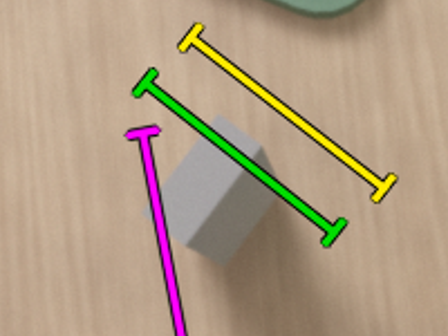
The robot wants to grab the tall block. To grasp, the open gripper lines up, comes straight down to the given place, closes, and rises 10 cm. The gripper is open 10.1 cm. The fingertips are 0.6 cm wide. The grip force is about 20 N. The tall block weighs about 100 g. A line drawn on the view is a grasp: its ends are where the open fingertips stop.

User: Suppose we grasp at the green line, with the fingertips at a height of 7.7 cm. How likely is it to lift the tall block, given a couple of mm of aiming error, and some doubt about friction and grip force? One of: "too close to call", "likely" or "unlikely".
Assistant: likely
